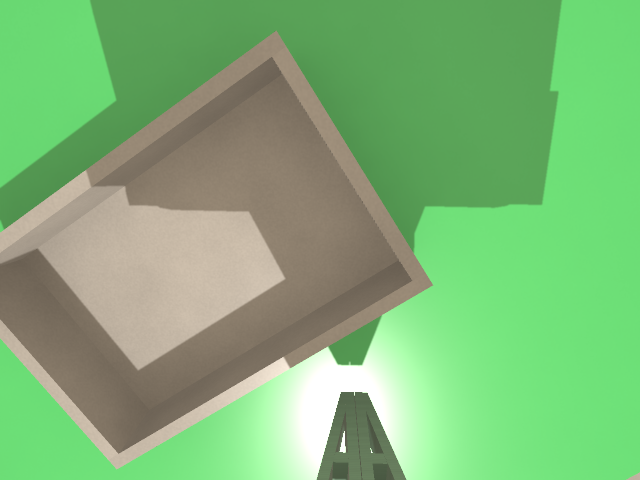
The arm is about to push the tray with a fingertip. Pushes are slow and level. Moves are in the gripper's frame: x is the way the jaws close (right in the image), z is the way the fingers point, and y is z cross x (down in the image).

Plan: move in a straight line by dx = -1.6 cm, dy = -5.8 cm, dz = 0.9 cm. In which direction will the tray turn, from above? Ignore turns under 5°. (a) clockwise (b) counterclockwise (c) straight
b

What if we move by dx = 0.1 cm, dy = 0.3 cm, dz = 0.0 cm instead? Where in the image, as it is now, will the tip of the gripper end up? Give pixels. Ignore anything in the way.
(354, 408)
